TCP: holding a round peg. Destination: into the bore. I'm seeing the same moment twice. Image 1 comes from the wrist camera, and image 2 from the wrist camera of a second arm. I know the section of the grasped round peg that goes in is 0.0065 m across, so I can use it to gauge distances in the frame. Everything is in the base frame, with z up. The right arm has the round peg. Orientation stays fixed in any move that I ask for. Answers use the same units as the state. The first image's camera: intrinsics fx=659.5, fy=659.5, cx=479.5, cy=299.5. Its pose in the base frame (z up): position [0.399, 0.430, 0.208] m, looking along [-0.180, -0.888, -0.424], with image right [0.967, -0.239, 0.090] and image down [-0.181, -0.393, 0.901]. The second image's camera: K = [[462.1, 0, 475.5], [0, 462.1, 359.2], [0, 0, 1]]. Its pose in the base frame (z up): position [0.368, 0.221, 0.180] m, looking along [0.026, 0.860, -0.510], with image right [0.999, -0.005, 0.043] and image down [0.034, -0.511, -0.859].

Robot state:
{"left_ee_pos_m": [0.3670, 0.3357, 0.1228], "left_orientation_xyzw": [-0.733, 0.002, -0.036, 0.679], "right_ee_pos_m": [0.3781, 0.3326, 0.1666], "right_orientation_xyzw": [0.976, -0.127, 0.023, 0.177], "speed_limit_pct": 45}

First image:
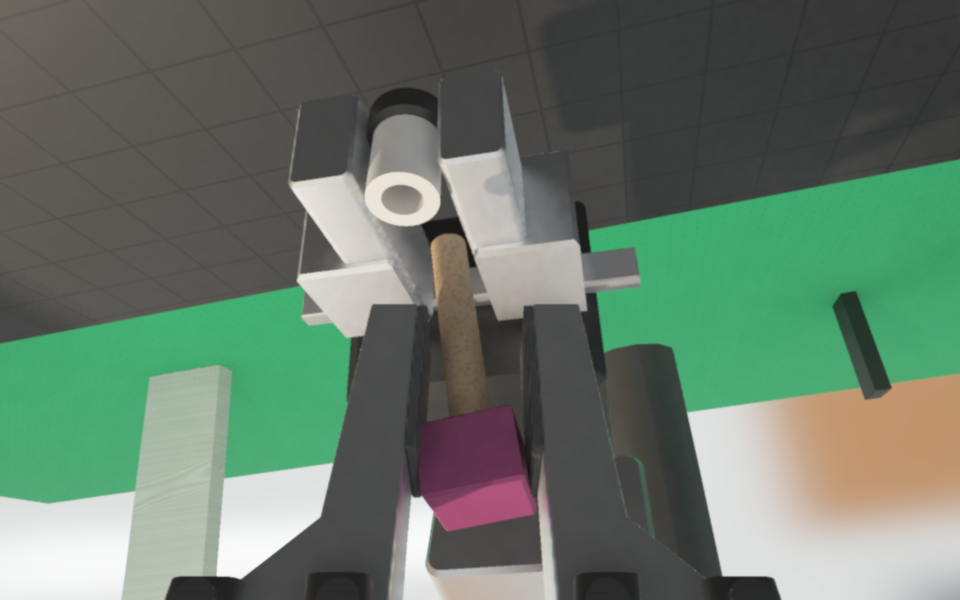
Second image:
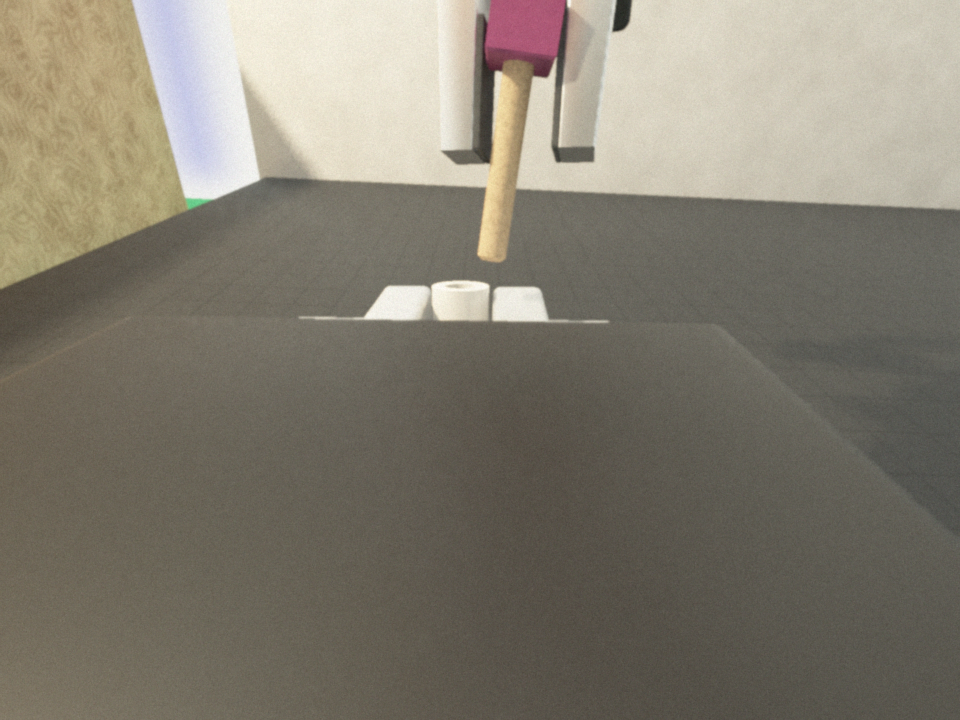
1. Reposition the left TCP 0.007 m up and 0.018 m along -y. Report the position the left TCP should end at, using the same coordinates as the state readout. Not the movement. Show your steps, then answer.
Now at [0.3670, 0.3357, 0.1228]
Move by [0.0000, -0.0180, 0.0070]
x: 0.3670 + 0.0000 = 0.3670
y: 0.3357 - 0.0180 = 0.3177
z: 0.1228 + 0.0070 = 0.1298
Answer: [0.3670, 0.3177, 0.1298]
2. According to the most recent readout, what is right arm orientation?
[0.976, -0.127, 0.023, 0.177]
